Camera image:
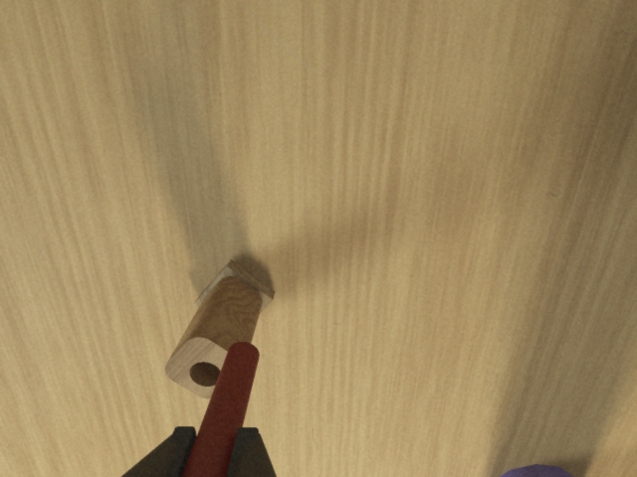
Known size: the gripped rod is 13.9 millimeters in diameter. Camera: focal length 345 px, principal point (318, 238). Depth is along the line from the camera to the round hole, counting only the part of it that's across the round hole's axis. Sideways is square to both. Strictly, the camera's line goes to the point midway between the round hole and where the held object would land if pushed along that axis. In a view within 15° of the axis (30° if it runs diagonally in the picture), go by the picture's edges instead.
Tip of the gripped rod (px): (243, 354)
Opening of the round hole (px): (205, 374)
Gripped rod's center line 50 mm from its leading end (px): (209, 468)
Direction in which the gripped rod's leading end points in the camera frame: [0.01, -0.39, 0.92]
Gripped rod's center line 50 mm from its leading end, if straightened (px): (209, 468)
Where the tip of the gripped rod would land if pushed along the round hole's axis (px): (244, 352)

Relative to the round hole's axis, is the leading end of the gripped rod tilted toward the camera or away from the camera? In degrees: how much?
0.0°

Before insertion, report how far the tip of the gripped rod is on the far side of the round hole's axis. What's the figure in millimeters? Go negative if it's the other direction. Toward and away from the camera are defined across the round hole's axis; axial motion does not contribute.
-19

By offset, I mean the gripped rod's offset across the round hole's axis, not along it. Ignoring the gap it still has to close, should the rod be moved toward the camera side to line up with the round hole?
No
